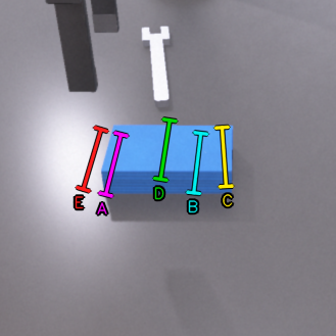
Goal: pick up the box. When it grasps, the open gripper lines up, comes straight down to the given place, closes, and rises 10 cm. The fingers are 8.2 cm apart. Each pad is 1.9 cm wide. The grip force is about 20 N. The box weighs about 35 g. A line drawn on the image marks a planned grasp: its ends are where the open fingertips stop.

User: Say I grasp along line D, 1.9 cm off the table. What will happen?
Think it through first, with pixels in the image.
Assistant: Open fingertips: (169, 120) and (160, 179)
Way in: clear.
The fingers overlap it by 0.3 cm from their tips.
Width at the pads: 6.2 cm
Once gripped, the pads press on it head-on.
Weight: about 35 g
Center of mass: (170, 158), 0.4 cm horizontally from the middle of where it's gripped
The pads can hold that.
Answer: It's held firmly, and lifts cleanly.
